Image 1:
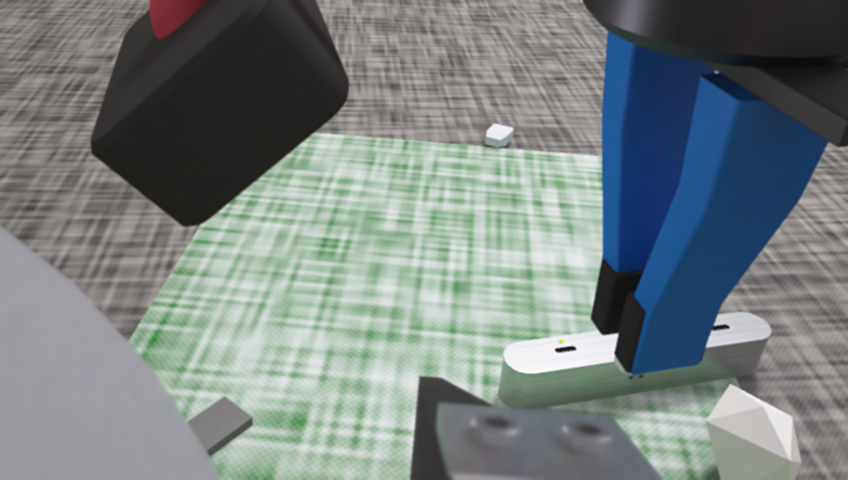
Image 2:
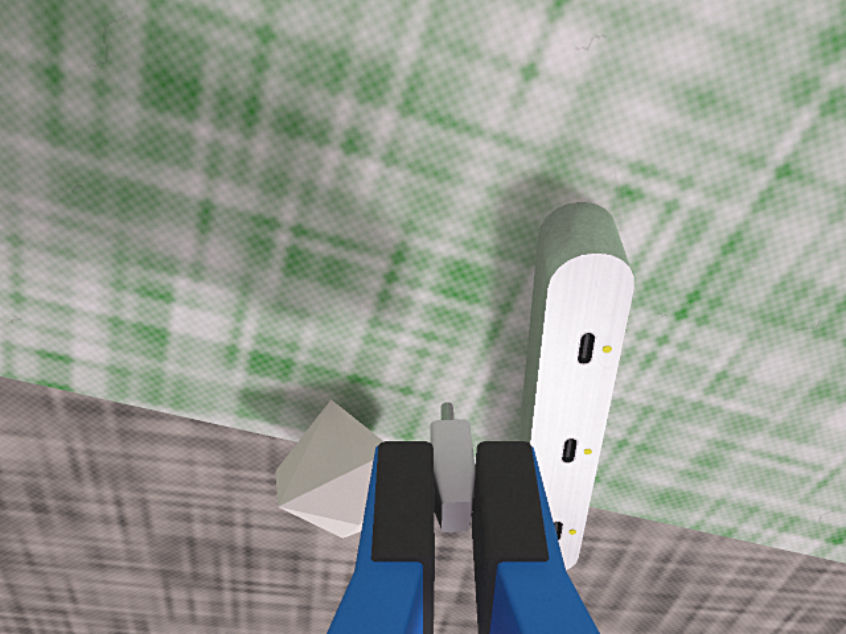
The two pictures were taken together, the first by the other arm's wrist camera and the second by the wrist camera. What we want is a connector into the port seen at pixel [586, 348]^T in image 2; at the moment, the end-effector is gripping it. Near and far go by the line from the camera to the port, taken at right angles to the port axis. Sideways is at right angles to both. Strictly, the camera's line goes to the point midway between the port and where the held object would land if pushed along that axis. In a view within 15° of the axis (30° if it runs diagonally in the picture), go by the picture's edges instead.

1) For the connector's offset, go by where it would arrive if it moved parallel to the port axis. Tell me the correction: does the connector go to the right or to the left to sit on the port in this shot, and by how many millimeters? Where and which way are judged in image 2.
To the right, 30 millimeters
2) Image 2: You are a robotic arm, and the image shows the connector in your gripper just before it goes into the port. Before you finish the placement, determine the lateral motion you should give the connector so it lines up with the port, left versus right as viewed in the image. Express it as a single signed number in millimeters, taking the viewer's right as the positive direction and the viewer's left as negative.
+30 mm
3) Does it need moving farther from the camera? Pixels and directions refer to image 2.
No.
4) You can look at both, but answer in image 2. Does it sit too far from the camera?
Yes.
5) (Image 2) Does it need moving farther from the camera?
No.
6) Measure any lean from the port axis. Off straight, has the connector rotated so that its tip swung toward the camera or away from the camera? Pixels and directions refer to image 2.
Toward the camera
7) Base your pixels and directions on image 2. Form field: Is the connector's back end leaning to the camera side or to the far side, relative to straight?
The back end leans 2° to the far side.
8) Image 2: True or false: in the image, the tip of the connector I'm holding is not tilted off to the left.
False
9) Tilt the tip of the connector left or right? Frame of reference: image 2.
Right
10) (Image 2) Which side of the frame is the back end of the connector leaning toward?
Right
